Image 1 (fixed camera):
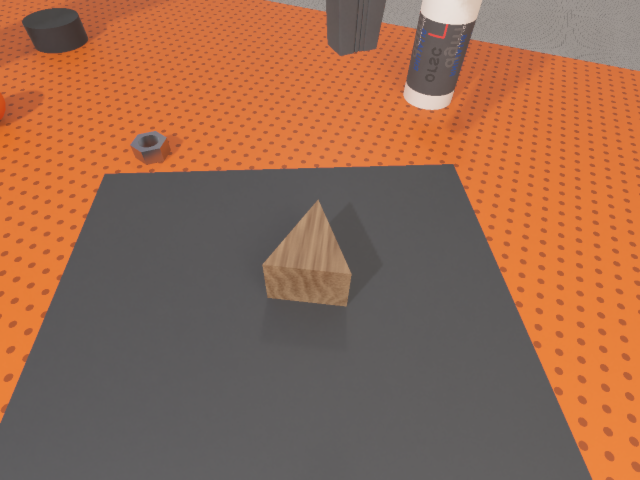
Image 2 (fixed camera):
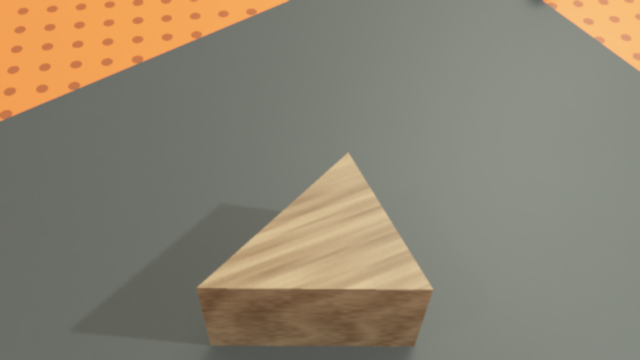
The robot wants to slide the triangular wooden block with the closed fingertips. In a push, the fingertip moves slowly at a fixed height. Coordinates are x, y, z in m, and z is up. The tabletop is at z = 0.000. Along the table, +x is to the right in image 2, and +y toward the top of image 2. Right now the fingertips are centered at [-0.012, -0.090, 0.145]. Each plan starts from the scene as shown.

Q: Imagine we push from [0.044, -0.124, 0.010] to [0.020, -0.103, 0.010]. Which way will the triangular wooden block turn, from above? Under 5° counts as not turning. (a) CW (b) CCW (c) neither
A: b

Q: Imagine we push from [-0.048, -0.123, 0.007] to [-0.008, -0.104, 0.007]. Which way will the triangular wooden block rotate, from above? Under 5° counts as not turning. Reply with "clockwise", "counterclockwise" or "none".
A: none

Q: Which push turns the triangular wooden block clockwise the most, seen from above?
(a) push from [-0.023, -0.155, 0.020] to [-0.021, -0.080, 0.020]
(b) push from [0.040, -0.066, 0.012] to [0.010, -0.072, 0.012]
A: (a)

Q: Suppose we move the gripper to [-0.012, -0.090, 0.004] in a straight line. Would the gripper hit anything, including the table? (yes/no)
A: yes

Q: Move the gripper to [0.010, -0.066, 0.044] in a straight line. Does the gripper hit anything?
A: No.
